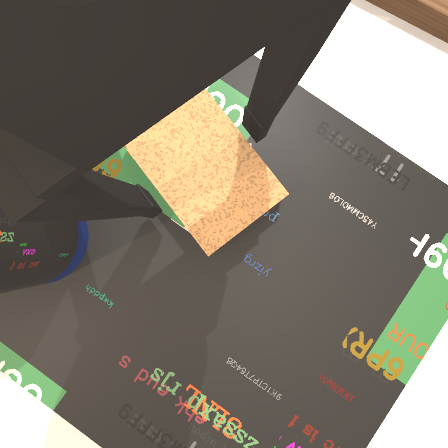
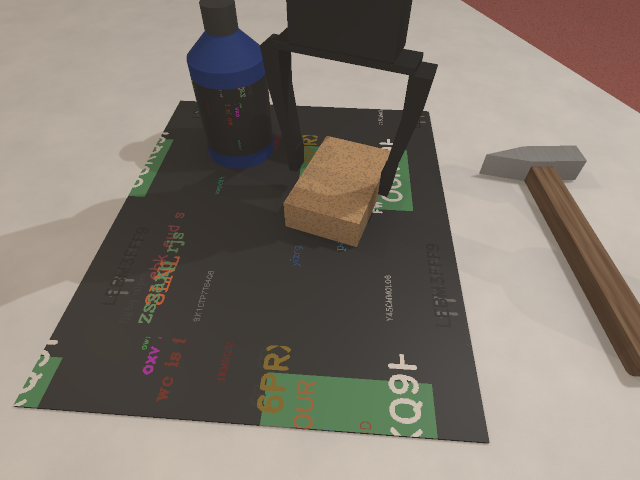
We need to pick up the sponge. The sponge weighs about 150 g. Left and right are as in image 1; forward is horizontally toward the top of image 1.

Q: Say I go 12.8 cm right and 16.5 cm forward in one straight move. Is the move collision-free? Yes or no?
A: No
